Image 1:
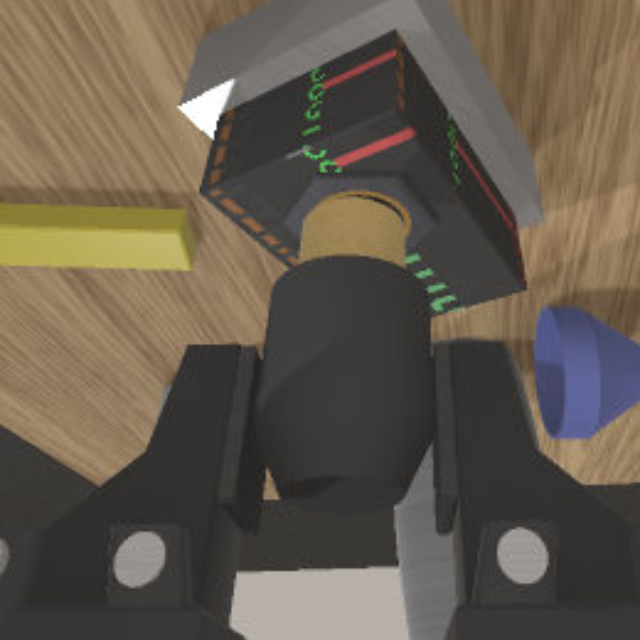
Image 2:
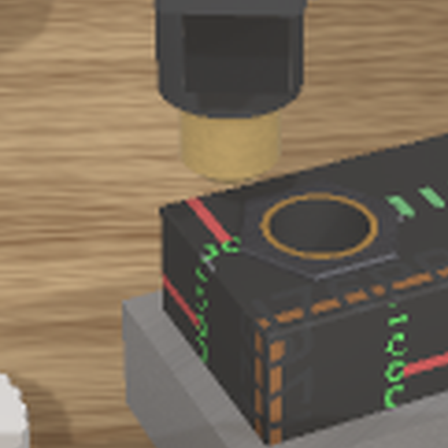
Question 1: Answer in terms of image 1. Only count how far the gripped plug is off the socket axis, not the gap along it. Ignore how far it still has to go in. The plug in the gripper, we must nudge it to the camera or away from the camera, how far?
Away from the camera, 13.3 mm.
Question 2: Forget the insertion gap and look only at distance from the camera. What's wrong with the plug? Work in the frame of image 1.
Too close to the camera.
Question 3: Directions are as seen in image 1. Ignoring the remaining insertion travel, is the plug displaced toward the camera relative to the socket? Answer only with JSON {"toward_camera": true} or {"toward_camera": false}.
{"toward_camera": true}
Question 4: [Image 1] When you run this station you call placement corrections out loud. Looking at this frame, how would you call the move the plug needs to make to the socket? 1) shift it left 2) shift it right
2
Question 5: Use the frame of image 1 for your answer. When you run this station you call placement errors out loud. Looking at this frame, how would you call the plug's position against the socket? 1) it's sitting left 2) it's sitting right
1
